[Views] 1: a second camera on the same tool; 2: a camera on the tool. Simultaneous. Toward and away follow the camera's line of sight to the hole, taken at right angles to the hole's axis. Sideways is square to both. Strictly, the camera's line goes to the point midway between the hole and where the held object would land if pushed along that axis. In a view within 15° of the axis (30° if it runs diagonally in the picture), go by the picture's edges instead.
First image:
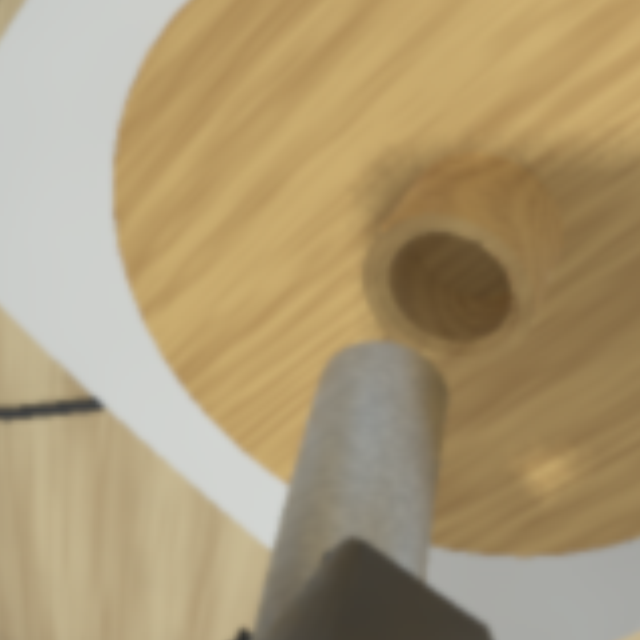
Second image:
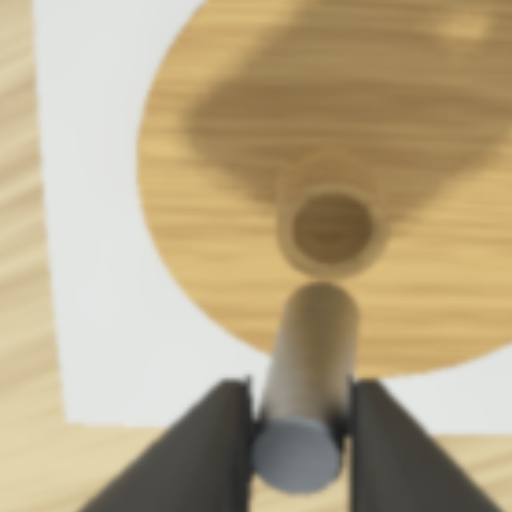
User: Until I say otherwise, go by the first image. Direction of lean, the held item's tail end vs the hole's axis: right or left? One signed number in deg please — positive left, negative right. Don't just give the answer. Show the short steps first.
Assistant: Tip at (384, 390)
10 mm back along its center line: (367, 470)
If it were straight, that would be at (343, 468)
The difference has a component of 22.1 px right
At about 12.58 px/mm, that's 22.1 / 12.58 = 1.8 mm
Its tail end leans asin(1.8 / 10) = 10° that way, so its tip points left
Final answer: -10
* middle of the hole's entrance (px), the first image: (446, 294)
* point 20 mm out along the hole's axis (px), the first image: (380, 418)
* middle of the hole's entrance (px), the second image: (332, 233)
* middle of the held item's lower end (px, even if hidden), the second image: (321, 314)
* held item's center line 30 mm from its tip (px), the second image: (300, 431)
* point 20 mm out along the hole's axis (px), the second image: (340, 305)
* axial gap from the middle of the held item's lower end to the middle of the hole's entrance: 19.9 mm
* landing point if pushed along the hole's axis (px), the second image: (316, 242)
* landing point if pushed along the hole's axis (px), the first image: (451, 269)

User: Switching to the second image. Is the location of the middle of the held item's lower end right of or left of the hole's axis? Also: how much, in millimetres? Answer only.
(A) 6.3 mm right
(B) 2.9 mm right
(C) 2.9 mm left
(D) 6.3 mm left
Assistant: C

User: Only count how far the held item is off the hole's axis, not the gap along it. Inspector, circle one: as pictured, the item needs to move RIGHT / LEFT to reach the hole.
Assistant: Right

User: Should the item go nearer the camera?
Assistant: Yes

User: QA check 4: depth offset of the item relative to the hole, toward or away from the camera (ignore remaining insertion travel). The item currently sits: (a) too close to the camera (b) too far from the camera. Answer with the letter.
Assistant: b

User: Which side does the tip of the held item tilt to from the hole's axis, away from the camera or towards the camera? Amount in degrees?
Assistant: away, 9°

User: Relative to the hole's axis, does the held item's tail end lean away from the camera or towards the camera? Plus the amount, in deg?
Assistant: towards, 9°
